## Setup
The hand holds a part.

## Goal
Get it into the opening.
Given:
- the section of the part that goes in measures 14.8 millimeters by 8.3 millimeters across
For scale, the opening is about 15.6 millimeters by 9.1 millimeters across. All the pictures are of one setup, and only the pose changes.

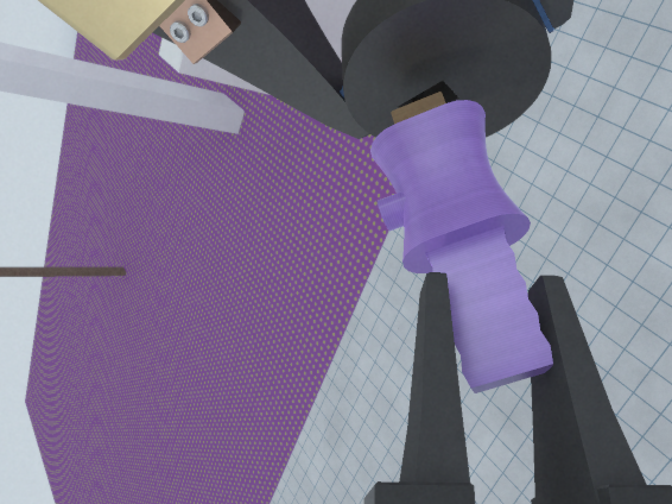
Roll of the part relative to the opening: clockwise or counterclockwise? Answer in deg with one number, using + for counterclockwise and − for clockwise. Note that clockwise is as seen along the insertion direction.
-21
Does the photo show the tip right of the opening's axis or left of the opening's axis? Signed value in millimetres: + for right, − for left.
-3
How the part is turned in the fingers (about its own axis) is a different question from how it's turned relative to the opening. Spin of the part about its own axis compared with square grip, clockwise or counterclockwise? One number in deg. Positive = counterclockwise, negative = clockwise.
20
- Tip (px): [418, 110]
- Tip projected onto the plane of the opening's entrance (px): [416, 89]
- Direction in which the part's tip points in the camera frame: [-0.22, -0.88, 0.42]

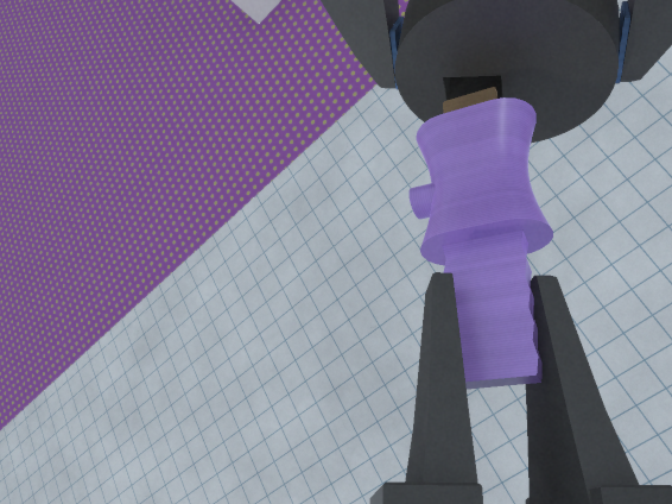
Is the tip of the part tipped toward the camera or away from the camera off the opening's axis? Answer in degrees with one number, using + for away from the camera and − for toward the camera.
3
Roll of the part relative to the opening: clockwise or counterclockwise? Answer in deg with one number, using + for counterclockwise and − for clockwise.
11
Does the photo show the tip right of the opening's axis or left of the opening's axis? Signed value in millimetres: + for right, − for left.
0
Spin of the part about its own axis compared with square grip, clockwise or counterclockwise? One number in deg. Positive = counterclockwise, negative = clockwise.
27
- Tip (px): [472, 103]
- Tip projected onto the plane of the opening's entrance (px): [473, 92]
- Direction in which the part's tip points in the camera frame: [0.01, -0.91, 0.40]

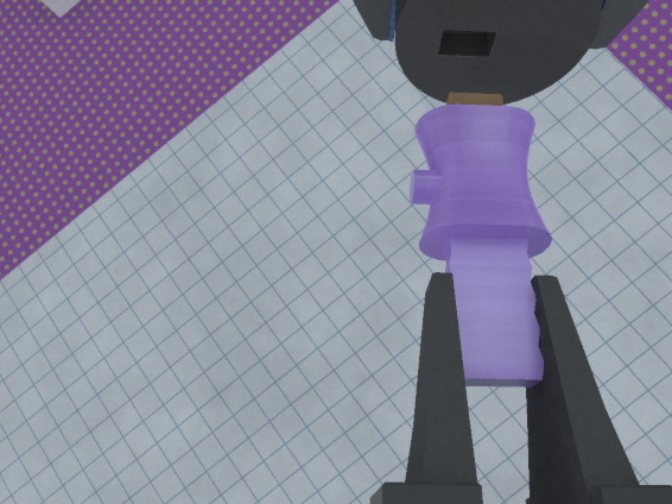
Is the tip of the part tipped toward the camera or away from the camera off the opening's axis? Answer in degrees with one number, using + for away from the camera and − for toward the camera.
0
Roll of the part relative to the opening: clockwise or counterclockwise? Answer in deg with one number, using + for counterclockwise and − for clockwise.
0
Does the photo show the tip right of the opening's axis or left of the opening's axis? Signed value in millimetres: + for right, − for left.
0
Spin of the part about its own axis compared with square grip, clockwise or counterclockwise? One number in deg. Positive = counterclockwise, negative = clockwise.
0
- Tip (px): [472, 103]
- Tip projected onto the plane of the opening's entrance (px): [466, 44]
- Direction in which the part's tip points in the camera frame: [0.01, -0.91, 0.40]

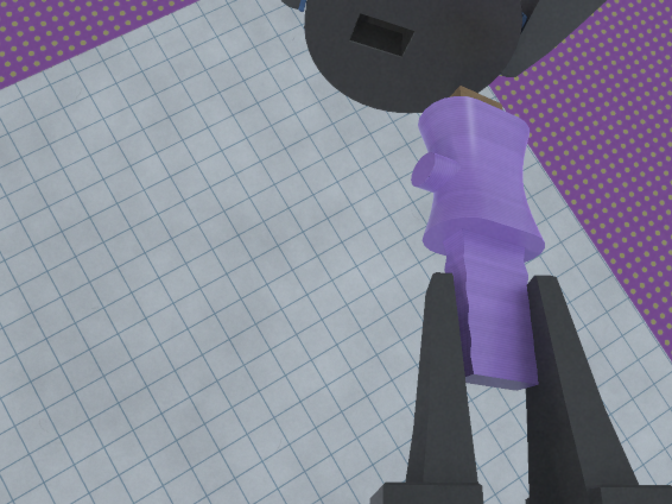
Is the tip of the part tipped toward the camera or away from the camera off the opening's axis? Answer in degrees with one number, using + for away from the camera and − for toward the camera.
-2
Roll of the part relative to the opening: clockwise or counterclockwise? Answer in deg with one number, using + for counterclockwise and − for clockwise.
-10
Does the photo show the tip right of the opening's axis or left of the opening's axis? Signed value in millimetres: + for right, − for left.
25
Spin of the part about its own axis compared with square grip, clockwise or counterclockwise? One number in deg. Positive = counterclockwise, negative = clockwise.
-26
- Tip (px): [471, 103]
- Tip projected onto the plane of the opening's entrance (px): [470, 71]
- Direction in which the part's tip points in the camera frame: [0.01, -0.91, 0.40]

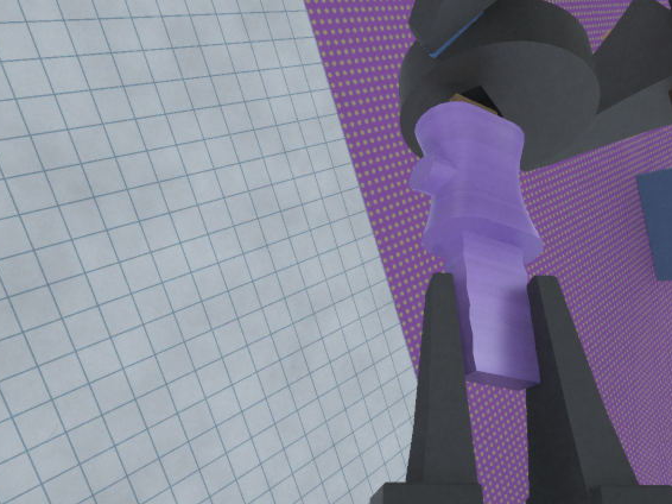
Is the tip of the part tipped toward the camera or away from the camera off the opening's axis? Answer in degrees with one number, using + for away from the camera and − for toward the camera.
3
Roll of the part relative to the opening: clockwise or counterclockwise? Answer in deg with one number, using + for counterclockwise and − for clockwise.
25
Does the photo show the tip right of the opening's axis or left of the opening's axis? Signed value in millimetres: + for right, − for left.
-3
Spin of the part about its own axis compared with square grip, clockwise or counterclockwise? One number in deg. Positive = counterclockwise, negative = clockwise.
-27
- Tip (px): [467, 111]
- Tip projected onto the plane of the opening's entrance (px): [466, 98]
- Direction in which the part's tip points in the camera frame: [0.00, -0.89, 0.45]

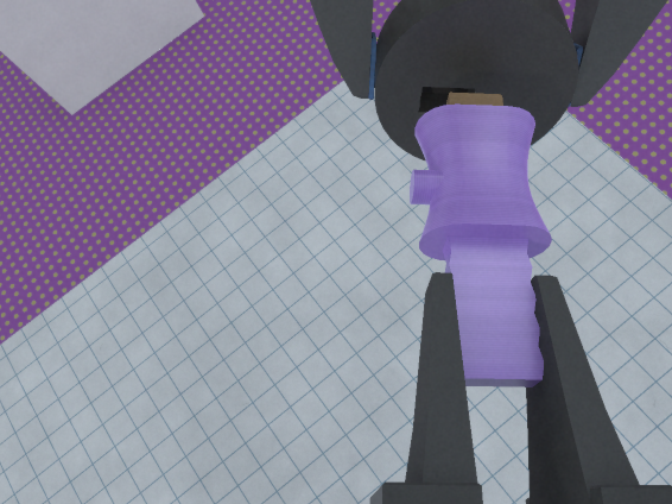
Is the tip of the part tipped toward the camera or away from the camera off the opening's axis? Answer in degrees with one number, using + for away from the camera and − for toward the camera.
-9
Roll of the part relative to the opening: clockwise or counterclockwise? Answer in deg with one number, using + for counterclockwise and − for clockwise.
0
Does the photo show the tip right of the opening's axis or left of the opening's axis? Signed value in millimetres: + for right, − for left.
7
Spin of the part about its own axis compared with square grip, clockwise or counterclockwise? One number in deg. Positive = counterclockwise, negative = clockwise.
0
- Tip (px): [472, 103]
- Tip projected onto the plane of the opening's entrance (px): [469, 85]
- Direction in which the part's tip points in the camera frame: [0.01, -0.91, 0.40]

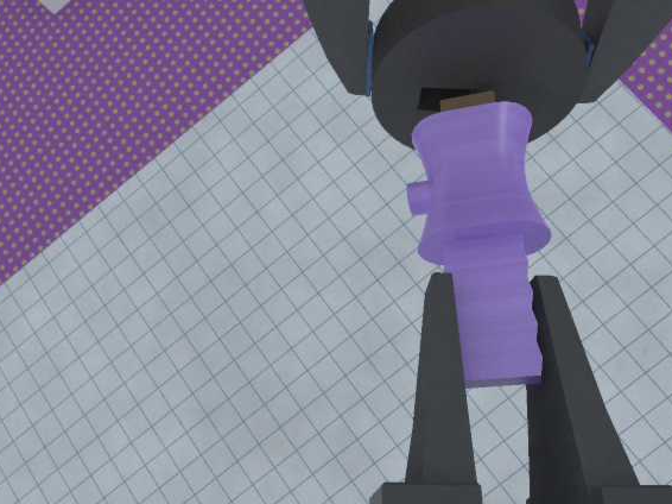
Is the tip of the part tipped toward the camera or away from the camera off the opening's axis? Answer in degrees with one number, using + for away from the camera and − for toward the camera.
1
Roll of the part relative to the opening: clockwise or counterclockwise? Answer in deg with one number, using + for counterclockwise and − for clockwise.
17
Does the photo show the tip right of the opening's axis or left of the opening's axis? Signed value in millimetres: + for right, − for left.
6
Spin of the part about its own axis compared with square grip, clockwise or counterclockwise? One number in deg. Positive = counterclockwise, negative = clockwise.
17
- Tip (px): [467, 105]
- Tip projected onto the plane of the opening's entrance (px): [467, 102]
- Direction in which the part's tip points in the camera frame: [-0.01, -0.91, 0.42]

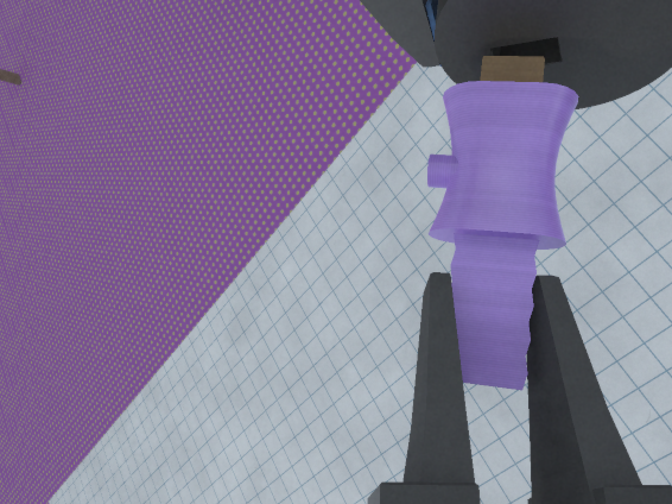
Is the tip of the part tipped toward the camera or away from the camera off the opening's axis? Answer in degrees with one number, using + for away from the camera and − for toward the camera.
-9
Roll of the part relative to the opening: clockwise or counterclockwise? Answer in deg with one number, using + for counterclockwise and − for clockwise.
-15
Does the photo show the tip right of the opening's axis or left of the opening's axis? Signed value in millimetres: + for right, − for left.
-3
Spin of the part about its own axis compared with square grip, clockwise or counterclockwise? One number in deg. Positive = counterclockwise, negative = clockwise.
13
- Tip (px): [512, 64]
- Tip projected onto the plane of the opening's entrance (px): [512, 59]
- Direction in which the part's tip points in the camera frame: [0.12, -0.99, 0.09]
